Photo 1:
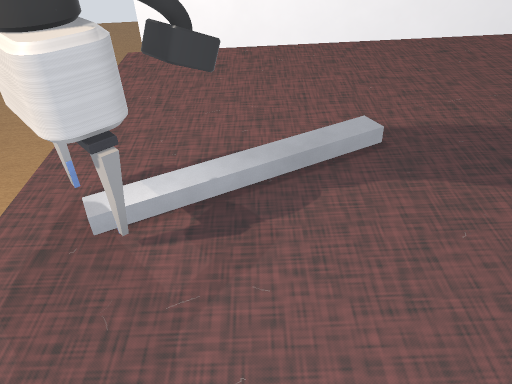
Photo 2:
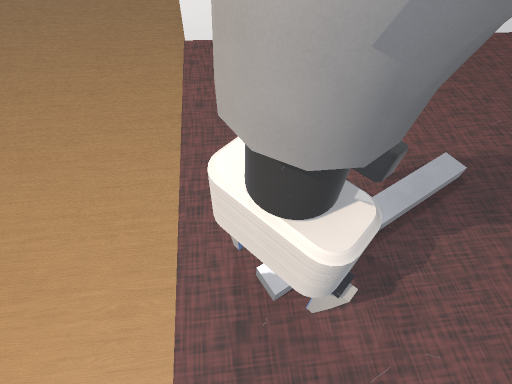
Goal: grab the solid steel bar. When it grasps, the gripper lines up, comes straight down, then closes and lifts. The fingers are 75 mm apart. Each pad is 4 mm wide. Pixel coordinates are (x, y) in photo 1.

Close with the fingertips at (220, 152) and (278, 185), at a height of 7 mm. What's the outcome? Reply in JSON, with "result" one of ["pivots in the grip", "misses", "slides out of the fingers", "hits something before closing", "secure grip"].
{"result": "secure grip"}
